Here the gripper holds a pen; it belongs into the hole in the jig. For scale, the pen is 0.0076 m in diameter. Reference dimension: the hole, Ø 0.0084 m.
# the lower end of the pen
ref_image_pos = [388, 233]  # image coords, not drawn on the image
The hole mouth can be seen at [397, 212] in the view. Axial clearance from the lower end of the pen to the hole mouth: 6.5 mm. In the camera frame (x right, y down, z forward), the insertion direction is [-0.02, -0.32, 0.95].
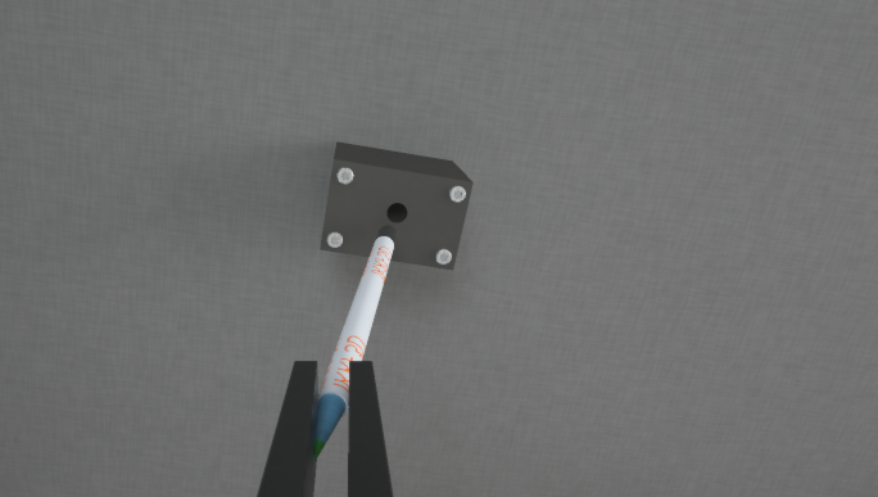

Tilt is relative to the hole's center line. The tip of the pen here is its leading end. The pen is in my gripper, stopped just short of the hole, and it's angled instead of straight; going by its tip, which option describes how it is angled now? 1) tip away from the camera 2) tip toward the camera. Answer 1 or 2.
2
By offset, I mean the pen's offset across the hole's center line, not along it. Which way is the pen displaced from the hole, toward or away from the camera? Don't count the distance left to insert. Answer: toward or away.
away
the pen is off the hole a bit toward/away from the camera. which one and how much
away, 5.5 mm
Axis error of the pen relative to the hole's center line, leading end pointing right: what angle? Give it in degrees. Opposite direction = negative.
11
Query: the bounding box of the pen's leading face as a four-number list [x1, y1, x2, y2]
[381, 227, 395, 240]
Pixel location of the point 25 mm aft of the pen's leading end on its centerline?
[379, 258]
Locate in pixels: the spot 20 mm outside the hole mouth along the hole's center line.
[401, 226]
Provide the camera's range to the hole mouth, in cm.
24.0 cm
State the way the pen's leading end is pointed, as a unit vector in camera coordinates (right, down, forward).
[0.16, -0.39, 0.91]
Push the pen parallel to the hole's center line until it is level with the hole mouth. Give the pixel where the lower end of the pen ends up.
[387, 228]
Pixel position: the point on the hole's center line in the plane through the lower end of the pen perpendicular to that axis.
[398, 217]
